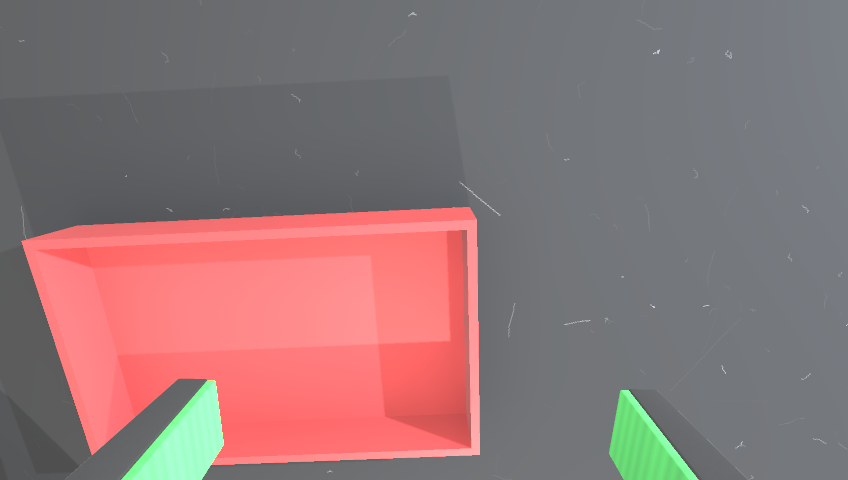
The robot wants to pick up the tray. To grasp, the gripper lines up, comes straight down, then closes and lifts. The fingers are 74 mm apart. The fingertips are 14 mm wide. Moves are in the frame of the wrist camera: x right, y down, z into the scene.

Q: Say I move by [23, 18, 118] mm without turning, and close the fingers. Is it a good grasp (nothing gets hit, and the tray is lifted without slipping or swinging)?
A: Yes
